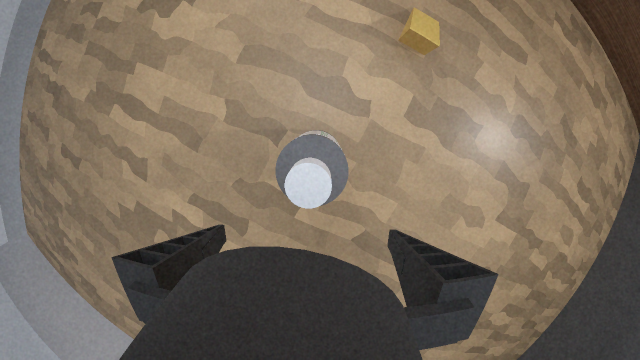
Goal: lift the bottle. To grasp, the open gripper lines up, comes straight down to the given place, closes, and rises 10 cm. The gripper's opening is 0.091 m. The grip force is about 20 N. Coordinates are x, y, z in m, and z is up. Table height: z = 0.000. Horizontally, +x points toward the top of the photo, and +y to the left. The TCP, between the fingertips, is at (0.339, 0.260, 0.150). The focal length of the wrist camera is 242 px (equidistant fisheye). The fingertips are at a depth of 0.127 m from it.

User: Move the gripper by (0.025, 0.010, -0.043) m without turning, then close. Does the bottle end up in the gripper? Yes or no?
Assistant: Yes

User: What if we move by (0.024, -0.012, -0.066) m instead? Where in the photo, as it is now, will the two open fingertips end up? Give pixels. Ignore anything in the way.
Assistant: (268, 168) and (385, 170)

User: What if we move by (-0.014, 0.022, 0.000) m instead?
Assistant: (197, 250) and (347, 259)

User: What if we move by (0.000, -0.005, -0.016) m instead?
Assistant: (242, 221) and (389, 225)

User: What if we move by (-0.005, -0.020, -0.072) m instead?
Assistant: (281, 200) and (390, 202)

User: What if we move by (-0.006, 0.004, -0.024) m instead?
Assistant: (234, 225) and (372, 229)

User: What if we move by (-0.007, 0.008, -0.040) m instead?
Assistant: (236, 217) and (362, 220)

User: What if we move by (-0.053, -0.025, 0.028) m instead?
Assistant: (268, 337) and (425, 334)

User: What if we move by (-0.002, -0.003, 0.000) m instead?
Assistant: (230, 236) and (392, 241)
